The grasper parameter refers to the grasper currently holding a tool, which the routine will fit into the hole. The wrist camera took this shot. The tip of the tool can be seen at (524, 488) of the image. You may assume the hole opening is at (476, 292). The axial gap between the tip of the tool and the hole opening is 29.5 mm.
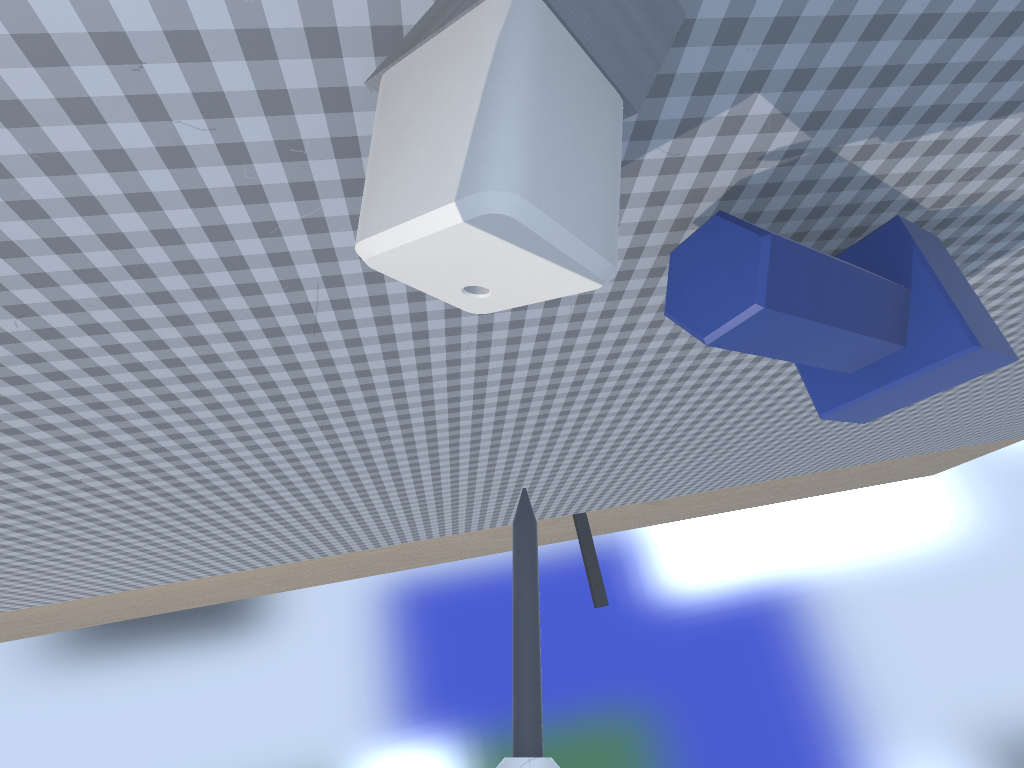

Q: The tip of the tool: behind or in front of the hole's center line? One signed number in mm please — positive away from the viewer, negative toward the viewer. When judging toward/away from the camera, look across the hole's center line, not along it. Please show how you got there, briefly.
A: Tip at (524, 488), hole at (476, 292)
Gap along the axis ≈ 29.5 mm
Pushed straight in, it lands at (537, 306)
Its miss has a component of 8.7 px away from the viewer
Scale that way ≈ 2.31 px/mm
Offset = 8.7 / 2.31 = 3.8 mm
So: 3.8

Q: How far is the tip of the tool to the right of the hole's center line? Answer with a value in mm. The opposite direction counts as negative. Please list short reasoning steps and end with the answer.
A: Tip at (524, 488), hole at (476, 292)
Gap along the axis ≈ 29.5 mm
Pushed straight in, it lands at (537, 306)
Its miss has a component of 61.9 px to the right
Scale that way ≈ 6.22 px/mm
Offset = 61.9 / 6.22 = 10.0 mm
So: 10.0

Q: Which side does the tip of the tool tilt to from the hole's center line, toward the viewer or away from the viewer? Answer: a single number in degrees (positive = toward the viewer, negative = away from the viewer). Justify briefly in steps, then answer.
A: If it were straight, the tool would be seen about 88° from end-on
It's seen about 67° from end-on
Its back end leans 88 - 67 = 21° toward the viewer, so its tip points away from the viewer
So: -21
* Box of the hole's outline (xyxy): [464, 286, 489, 296]
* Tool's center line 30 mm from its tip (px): (527, 718)
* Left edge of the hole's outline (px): (463, 290)
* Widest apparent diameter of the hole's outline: 26 px
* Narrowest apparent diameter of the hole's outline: 10 px
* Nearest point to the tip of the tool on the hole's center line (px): (457, 481)
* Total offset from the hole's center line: 10.6 mm
